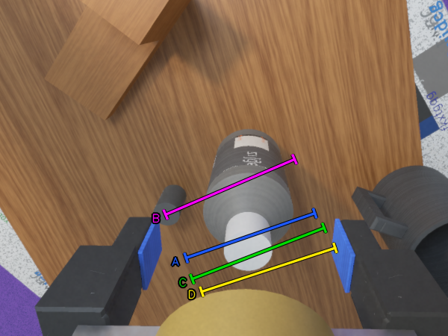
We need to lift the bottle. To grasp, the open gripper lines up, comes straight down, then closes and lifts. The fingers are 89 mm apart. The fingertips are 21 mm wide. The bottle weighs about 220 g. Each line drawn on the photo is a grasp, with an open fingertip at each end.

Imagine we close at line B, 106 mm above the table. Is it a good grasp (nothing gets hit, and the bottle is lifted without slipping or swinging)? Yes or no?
No
